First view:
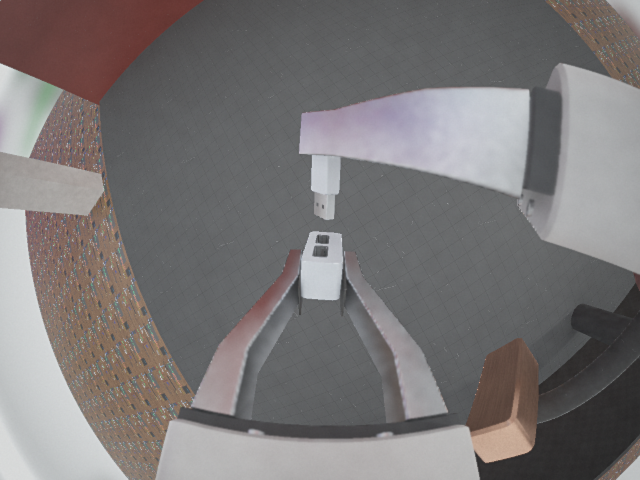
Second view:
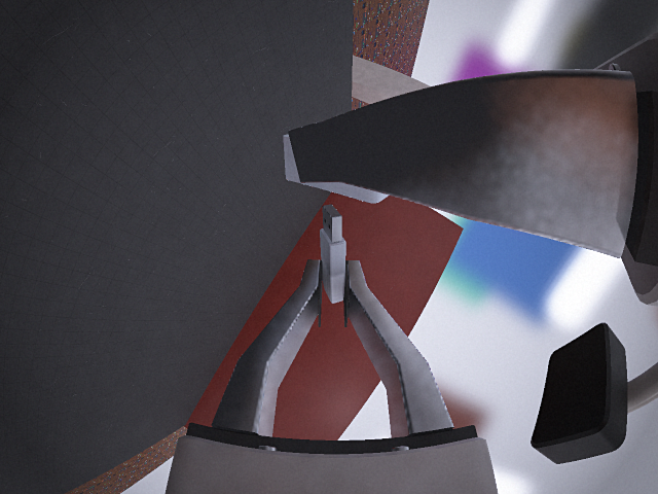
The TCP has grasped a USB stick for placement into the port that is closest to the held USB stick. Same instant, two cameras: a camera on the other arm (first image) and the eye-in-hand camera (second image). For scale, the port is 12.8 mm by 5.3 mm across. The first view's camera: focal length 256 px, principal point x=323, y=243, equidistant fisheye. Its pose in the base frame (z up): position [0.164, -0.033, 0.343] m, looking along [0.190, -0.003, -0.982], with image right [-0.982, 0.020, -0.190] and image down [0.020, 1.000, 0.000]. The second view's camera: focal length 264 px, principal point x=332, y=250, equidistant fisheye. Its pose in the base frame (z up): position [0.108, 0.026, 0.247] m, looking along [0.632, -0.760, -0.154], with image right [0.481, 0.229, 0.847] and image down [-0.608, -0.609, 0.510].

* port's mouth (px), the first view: x=322, y=239
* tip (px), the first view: x=323, y=216
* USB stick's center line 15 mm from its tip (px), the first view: x=324, y=185
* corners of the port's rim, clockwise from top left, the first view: x=318, y=235, x=328, y=235, x=327, y=243, x=316, y=243
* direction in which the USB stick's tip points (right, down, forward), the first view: [-0.04, 0.93, 0.36]
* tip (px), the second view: x=331, y=210
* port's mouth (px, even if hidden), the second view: x=322, y=177
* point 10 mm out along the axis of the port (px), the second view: x=322, y=200
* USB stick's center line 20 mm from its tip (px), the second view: x=332, y=249
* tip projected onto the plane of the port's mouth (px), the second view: x=331, y=180
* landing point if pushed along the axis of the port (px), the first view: x=322, y=242
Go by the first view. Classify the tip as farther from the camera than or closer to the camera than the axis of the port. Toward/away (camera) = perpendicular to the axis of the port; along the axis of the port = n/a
closer
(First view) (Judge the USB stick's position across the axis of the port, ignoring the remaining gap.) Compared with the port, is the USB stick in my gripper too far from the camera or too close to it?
It's too close to the camera.
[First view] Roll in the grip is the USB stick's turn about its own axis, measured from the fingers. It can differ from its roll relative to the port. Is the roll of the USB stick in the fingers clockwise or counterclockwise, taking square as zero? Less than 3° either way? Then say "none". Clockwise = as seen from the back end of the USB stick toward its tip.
clockwise
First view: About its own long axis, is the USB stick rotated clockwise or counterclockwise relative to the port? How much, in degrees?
34° counterclockwise
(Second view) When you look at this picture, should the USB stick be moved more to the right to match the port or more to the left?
left
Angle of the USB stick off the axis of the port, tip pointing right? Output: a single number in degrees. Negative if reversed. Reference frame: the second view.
-1
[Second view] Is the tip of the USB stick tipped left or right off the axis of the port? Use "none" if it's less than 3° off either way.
none
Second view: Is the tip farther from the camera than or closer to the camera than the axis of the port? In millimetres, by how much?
3.0 mm closer
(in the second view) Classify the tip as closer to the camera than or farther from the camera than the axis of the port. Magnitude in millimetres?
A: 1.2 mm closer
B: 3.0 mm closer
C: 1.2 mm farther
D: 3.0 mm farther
B
